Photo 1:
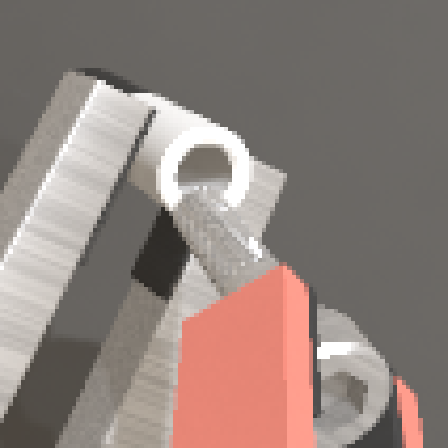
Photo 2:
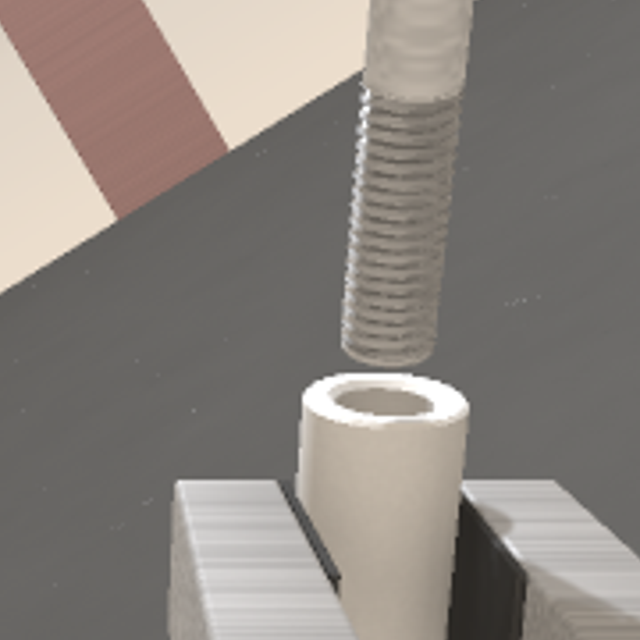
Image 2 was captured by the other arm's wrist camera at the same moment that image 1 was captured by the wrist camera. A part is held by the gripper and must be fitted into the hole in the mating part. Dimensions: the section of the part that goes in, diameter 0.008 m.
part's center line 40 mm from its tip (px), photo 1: (309, 365)
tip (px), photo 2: (386, 347)
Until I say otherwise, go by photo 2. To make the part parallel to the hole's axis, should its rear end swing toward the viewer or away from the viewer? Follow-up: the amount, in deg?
away, 9.1°
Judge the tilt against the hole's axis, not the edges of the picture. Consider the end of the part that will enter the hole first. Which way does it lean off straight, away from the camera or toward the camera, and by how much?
Away from the camera, 9.1°
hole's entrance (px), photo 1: (206, 176)
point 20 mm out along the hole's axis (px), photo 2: (405, 170)
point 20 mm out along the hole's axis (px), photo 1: (267, 213)
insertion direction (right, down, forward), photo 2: [0.01, 0.92, 0.39]
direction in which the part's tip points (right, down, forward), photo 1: [-0.27, -0.36, 0.89]
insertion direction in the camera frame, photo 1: [-0.37, -0.23, 0.90]
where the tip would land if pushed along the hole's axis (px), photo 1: (184, 200)
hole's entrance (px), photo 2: (385, 397)
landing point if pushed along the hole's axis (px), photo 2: (381, 414)
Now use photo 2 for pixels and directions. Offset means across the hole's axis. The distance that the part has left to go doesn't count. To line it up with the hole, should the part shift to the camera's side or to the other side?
the other side
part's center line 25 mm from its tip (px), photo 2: (415, 59)
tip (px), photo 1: (200, 212)
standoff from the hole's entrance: 6.0 mm
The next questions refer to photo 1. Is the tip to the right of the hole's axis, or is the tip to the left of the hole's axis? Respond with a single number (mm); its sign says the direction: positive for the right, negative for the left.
-3.3
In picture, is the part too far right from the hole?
No
